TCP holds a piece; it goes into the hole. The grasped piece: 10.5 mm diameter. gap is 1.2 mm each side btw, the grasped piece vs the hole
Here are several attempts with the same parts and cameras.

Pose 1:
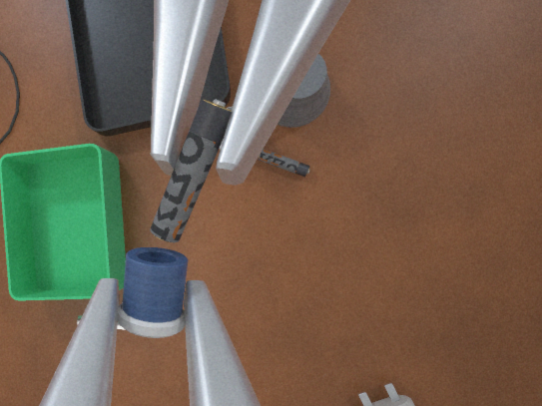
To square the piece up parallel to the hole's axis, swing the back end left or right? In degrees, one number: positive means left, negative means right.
15.8

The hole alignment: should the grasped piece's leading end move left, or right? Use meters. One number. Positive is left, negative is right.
0.0017

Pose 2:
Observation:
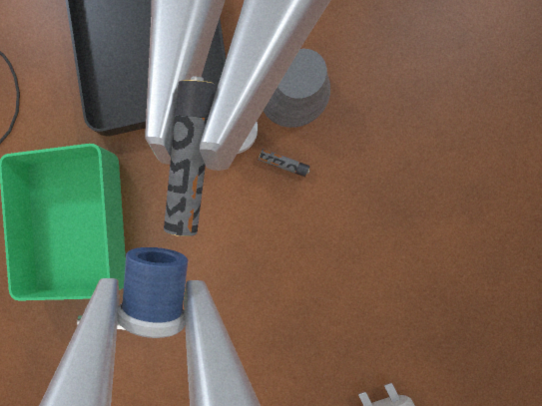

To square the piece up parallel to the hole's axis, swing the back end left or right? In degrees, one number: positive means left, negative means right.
0.0

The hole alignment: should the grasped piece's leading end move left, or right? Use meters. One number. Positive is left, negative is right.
0.0065

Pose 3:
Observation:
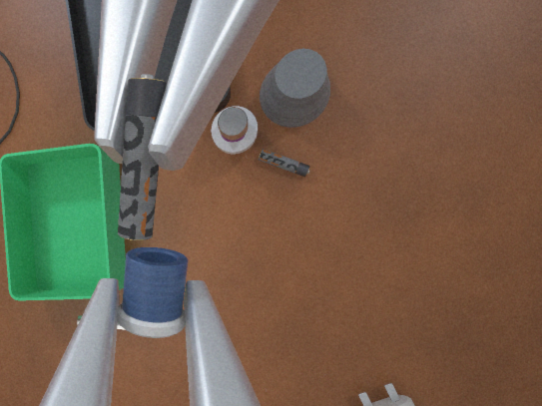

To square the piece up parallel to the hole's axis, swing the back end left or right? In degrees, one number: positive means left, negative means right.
0.0

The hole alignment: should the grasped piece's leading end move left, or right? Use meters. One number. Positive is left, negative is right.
-0.0075

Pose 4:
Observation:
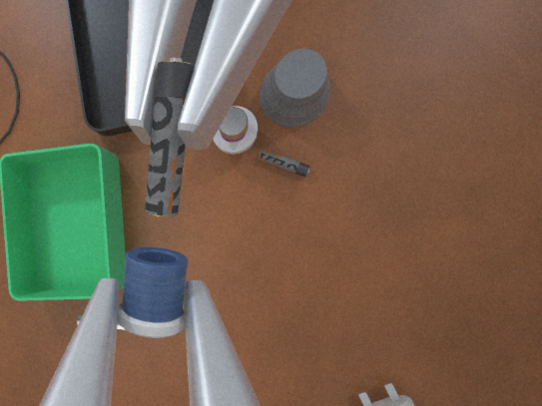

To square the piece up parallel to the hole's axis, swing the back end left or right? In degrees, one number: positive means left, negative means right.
0.0

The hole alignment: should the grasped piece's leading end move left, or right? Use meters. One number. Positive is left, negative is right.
0.0000

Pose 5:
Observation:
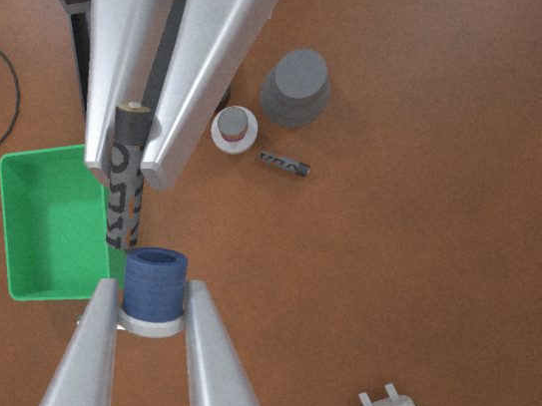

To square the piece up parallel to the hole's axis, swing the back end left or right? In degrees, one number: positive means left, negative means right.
1.8

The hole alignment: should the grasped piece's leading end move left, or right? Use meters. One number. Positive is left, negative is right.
-0.0122

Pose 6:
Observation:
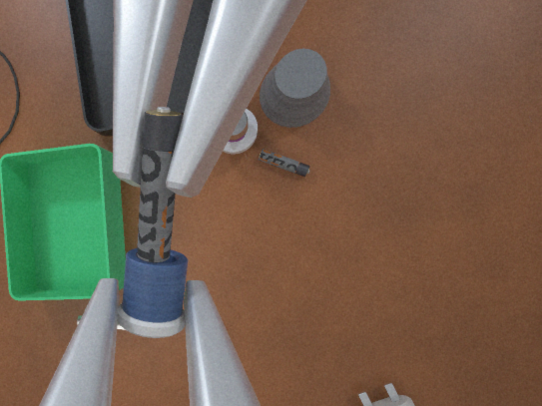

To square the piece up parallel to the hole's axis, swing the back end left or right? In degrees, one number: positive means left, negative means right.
-1.2

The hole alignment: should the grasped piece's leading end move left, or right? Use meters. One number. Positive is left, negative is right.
-0.0012

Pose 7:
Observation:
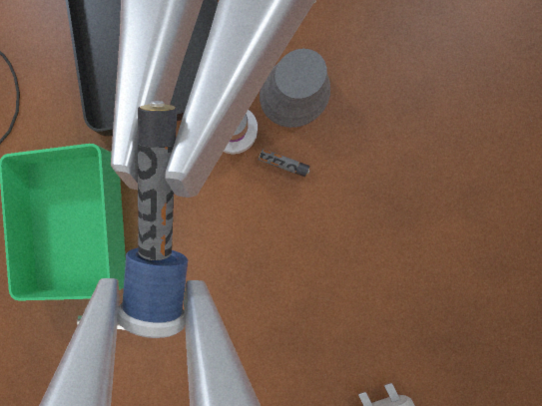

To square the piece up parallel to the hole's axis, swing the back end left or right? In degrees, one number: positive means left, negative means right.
-3.9

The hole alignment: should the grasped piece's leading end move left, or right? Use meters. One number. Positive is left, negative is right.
-0.0008

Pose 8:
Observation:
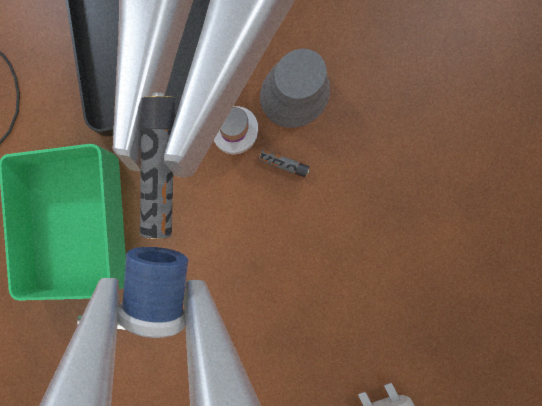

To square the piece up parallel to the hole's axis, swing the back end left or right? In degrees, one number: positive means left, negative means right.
-4.3

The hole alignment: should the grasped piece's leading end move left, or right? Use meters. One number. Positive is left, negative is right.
-0.0011
